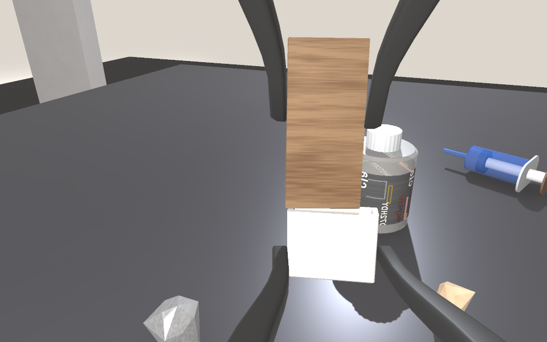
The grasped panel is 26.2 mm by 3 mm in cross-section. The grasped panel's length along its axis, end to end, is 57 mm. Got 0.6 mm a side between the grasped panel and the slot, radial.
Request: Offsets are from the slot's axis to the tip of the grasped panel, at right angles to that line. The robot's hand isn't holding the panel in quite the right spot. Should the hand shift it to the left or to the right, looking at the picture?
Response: It should shift it to the right.
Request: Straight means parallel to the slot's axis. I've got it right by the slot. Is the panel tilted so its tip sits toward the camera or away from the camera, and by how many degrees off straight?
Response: Tip toward the camera, 3°
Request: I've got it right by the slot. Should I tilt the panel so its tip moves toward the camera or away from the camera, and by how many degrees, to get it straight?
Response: Tip away from the camera, 3°
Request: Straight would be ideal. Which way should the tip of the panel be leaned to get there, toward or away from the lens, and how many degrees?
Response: Away from the lens, 3°
